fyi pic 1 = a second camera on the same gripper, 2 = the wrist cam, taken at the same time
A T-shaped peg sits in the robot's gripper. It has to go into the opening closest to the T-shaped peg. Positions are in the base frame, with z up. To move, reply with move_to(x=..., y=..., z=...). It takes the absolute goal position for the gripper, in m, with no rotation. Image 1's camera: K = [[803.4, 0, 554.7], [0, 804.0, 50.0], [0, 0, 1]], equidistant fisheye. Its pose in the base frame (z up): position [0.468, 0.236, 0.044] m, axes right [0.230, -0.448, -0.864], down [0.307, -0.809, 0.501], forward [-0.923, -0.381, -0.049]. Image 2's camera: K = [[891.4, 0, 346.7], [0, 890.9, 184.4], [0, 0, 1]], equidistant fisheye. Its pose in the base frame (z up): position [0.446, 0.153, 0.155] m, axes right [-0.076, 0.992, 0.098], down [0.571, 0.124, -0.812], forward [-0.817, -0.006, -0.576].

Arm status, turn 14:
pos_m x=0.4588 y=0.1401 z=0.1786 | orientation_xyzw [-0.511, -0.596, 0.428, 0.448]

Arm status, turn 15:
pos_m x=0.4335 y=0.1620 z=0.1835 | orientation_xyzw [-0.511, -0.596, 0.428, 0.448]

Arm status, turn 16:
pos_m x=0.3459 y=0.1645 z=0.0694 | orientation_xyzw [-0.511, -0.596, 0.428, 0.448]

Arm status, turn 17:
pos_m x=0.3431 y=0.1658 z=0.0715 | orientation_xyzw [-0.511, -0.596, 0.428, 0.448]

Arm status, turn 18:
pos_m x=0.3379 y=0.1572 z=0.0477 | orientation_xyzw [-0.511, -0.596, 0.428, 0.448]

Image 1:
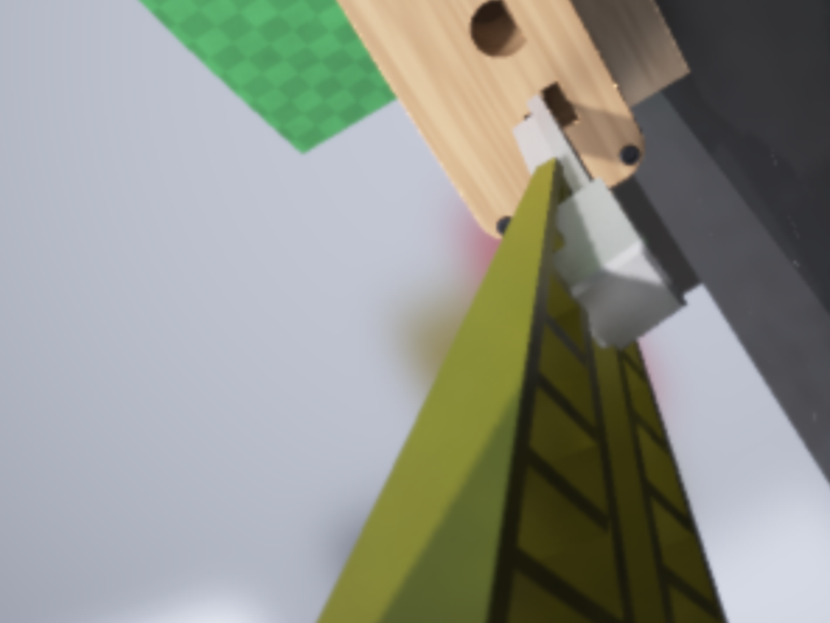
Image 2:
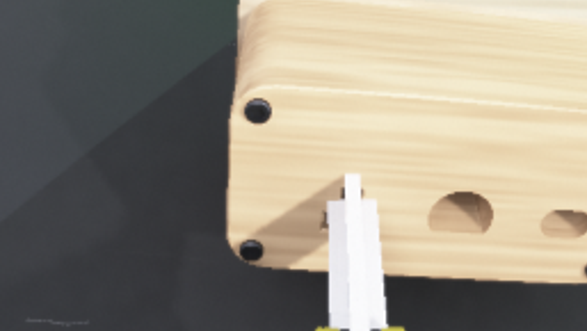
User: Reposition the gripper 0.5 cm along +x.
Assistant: move_to(x=0.3429, y=0.1572, z=0.0477)
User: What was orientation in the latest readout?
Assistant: [-0.511, -0.596, 0.428, 0.448]
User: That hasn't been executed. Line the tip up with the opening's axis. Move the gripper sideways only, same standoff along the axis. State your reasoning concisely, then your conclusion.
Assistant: Now at x=0.3379 y=0.1572 z=0.0477
Move by x=0.0000 y=0.0000 z=-0.0045
x: 0.3379 + 0.0000 = 0.3379
y: 0.1572 + 0.0000 = 0.1572
z: 0.0477 - 0.0045 = 0.0432
So: move_to(x=0.3379, y=0.1572, z=0.0432)
